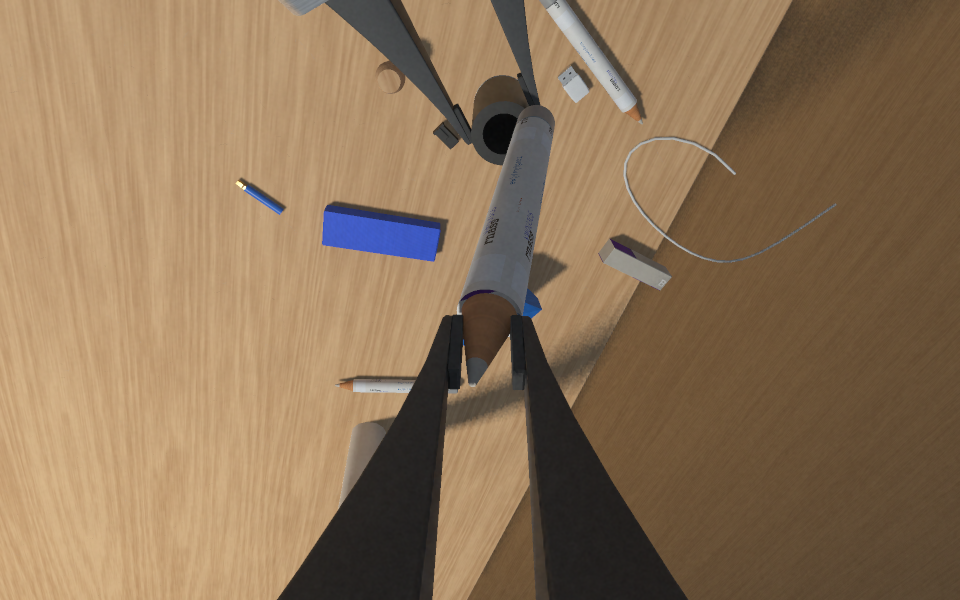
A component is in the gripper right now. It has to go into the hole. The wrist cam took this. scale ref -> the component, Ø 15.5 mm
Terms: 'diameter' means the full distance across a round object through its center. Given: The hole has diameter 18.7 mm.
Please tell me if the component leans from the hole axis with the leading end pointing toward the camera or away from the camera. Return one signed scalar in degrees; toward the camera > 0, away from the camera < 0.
1

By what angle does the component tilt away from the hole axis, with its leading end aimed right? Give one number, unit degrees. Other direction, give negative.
9

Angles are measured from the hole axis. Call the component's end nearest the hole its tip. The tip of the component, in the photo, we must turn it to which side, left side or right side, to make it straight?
left

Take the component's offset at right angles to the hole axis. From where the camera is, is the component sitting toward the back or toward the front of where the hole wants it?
front

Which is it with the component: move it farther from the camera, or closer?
Move it farther from the camera, 7.8 mm.

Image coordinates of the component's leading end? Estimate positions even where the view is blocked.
(536, 123)

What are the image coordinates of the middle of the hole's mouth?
(503, 134)

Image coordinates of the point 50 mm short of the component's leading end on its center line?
(523, 176)

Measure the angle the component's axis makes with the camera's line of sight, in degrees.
21 degrees

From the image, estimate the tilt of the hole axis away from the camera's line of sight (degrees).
19 degrees

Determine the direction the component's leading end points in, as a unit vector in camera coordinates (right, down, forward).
[0.17, -0.62, 0.77]

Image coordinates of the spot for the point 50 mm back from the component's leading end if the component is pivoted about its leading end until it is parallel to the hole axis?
(546, 171)

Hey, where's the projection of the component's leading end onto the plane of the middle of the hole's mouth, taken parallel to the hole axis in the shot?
(533, 111)
